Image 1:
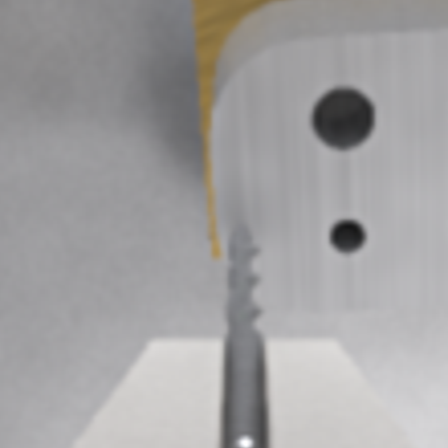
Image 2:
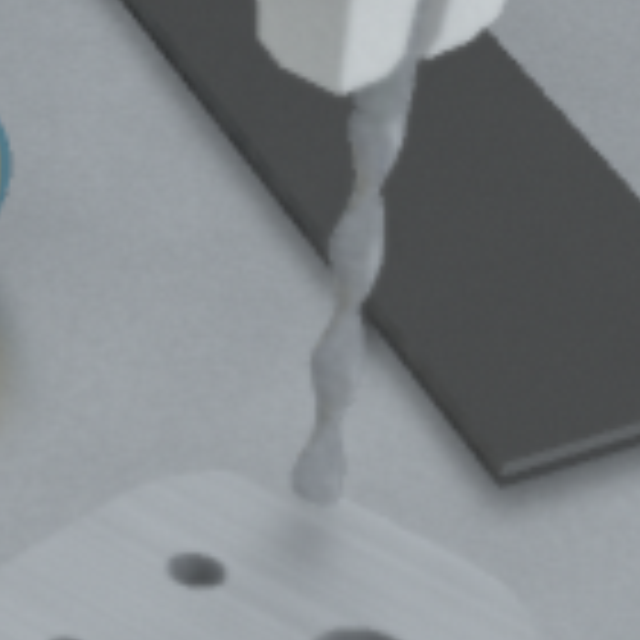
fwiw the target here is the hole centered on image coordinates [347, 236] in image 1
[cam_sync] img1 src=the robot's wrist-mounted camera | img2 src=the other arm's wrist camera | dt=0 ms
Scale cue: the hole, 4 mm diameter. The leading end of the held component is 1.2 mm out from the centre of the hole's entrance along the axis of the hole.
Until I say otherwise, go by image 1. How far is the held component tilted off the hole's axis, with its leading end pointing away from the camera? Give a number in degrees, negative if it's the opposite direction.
0.5

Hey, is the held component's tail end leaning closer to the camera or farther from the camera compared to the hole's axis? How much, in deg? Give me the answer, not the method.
Closer, 0.5°

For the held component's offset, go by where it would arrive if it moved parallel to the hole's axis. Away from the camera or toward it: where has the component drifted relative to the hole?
Toward it

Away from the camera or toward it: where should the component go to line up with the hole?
Away from it

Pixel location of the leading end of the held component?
[244, 238]

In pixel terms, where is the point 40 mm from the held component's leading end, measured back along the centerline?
[244, 394]

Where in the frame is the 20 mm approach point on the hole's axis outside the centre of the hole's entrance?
[362, 304]

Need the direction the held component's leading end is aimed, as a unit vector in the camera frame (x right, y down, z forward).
[0.00, -0.40, 0.92]

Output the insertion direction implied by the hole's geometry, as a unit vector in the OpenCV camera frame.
[0.00, -0.41, 0.91]

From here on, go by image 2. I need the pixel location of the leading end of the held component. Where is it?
[313, 496]

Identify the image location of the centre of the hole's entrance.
[196, 570]

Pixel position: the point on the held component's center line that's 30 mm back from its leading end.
[383, 89]

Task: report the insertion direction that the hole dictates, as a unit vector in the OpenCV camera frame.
[-0.10, 0.87, 0.49]

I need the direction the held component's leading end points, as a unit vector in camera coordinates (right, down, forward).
[-0.10, 0.86, 0.49]

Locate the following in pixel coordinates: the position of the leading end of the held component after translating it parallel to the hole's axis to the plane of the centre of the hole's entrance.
[311, 511]

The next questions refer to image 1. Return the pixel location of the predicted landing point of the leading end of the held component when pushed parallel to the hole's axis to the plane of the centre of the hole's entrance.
[244, 234]

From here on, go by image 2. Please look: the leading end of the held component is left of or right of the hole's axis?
Right

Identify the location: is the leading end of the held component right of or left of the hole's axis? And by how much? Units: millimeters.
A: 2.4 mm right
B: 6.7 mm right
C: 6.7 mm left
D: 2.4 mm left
B
